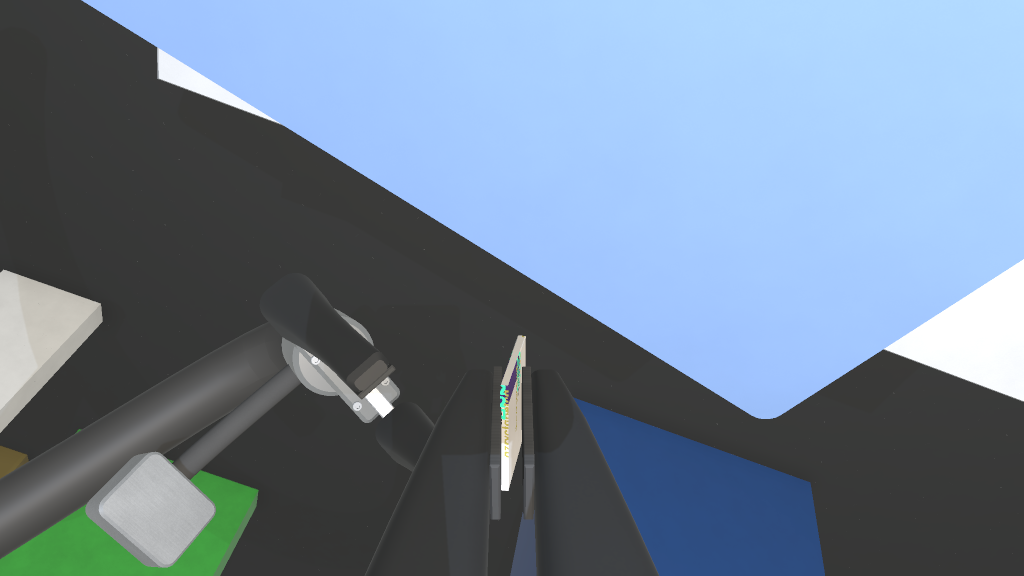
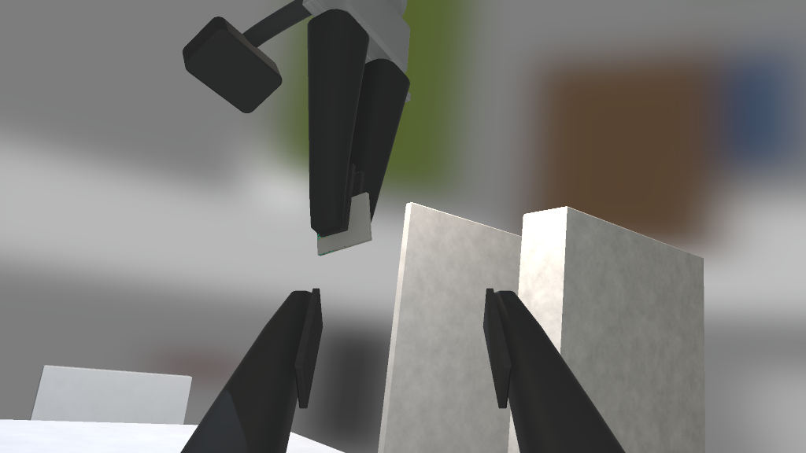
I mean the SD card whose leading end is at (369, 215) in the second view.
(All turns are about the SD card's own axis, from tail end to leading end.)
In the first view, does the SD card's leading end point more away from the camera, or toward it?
Away
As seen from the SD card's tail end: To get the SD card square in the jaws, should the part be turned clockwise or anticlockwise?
Anticlockwise
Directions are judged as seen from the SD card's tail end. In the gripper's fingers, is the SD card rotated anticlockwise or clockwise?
Clockwise
